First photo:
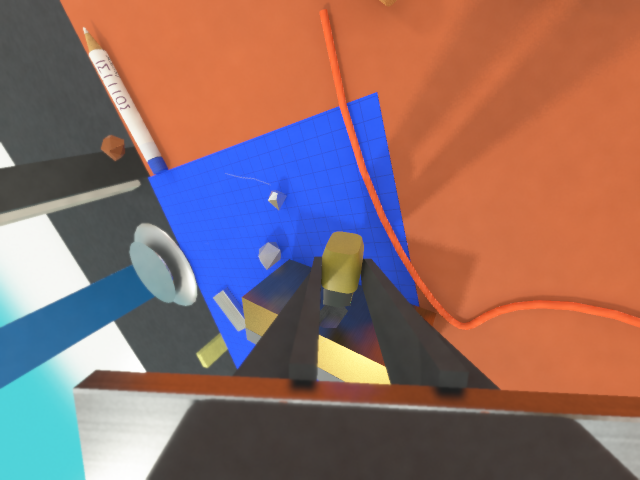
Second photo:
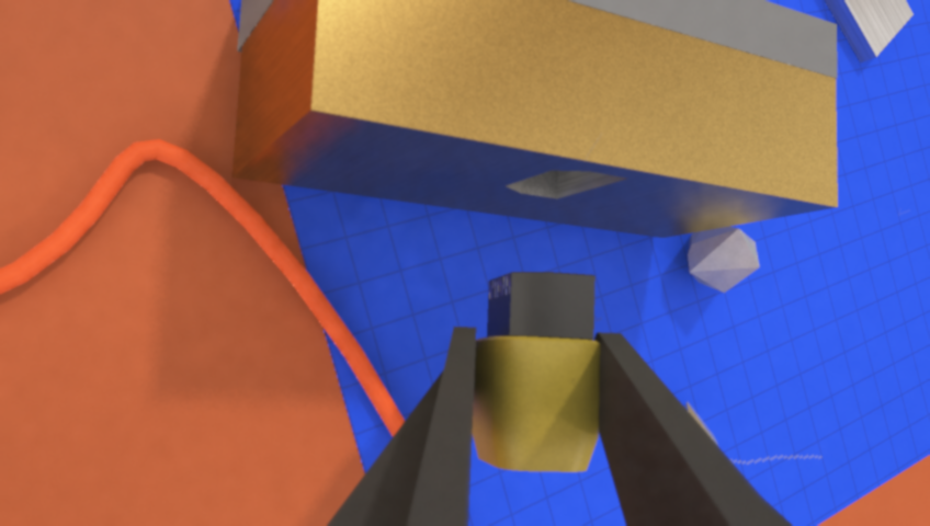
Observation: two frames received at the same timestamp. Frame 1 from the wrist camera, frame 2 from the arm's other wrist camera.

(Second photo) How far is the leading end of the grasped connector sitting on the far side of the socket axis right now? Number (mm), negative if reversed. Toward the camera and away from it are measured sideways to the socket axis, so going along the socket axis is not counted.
-3.2
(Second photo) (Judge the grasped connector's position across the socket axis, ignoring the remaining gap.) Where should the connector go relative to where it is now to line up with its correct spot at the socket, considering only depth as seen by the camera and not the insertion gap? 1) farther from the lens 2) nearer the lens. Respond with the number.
1
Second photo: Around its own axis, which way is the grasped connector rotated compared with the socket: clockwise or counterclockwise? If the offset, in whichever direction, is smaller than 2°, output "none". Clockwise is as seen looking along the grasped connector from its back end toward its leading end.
counterclockwise
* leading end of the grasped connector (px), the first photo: [340, 293]
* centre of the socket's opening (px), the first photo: [331, 314]
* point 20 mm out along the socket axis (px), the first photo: [333, 289]
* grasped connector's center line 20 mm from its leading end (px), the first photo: [342, 266]
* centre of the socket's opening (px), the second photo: [559, 184]
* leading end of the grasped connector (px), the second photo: [536, 278]
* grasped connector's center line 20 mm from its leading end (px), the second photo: [533, 381]
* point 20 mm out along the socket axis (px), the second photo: [557, 282]
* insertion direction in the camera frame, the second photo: [0.04, -0.99, 0.12]
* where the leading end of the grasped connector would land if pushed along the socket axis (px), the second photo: [539, 180]
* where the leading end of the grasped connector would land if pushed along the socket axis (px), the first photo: [338, 318]
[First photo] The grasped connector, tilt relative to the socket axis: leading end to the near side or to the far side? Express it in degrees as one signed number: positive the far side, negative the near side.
0
